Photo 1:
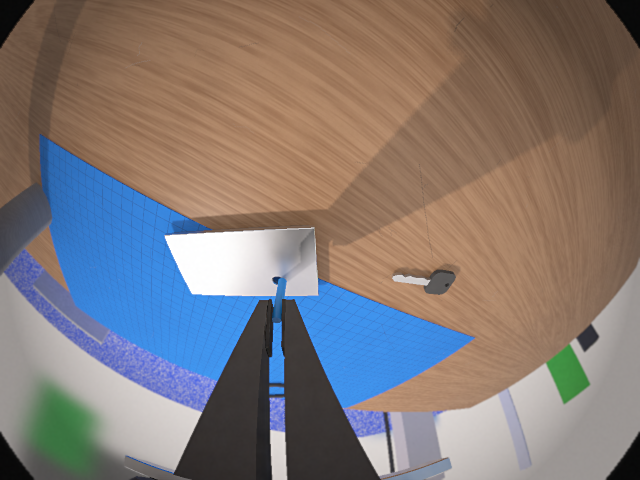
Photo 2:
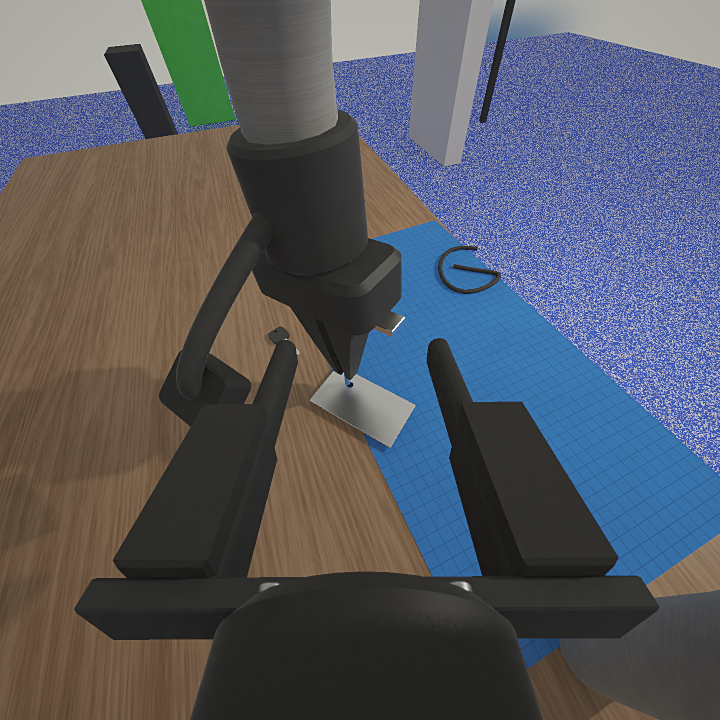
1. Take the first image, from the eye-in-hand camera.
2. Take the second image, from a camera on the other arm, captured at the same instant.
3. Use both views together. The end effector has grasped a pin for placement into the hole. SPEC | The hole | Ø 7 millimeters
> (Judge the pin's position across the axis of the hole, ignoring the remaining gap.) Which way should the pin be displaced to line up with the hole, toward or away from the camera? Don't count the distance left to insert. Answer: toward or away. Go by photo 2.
toward
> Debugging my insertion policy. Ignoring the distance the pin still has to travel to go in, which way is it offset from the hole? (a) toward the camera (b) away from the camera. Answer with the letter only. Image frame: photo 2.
b
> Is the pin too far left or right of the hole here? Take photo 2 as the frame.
left
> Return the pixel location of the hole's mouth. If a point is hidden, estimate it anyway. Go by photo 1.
[277, 280]
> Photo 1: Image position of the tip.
[282, 281]
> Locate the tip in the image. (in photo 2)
[347, 383]
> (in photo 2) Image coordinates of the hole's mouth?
[350, 384]
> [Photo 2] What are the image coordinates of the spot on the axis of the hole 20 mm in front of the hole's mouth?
[349, 374]
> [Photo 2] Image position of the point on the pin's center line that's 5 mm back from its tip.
[347, 380]
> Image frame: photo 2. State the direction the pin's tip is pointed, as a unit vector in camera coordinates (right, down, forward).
[0.03, 0.59, 0.80]
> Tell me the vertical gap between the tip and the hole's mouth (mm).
0.1 mm
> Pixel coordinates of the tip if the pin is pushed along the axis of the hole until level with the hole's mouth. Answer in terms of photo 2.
[347, 383]
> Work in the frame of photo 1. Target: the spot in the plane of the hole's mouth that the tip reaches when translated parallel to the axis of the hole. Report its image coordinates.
[282, 280]
